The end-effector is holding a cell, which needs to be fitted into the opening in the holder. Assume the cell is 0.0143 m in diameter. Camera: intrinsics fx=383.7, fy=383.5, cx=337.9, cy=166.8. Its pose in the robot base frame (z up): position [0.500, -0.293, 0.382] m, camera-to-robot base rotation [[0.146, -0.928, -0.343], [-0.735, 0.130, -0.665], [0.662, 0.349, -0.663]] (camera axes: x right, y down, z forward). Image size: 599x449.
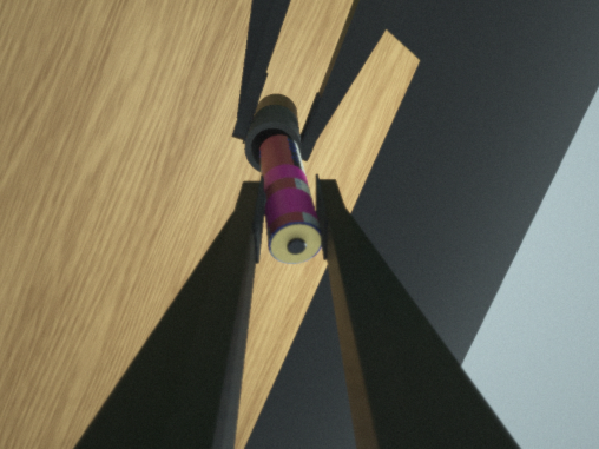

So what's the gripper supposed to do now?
Tilt the cell's tail end 6.7° left and 9.0° towards the camera, pivoting on its leading end. Shift the cell 2.2 mm left. Then push it straight in.
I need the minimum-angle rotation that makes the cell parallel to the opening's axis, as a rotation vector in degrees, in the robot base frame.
[-7, 7, -5]
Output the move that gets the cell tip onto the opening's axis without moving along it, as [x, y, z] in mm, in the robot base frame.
[-0.3, 1.8, -1.3]
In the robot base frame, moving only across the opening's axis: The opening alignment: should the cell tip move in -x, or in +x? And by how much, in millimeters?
0.3 mm -x
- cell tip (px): [279, 152]
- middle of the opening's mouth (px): [273, 149]
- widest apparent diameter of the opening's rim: 45 px
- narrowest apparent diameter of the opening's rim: 41 px
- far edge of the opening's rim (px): [271, 169]
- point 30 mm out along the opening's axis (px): [270, 181]
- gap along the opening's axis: 3.3 mm
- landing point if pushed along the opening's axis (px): [279, 149]
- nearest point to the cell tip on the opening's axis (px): [272, 152]
